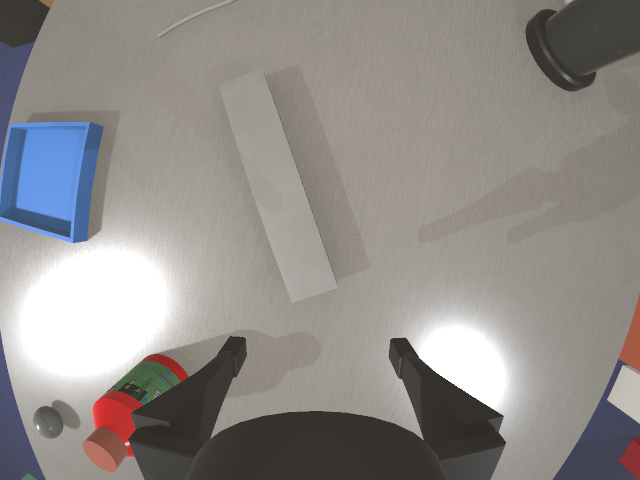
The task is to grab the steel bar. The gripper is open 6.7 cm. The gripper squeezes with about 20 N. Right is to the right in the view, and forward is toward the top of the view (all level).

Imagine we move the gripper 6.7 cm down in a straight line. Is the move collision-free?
Yes.
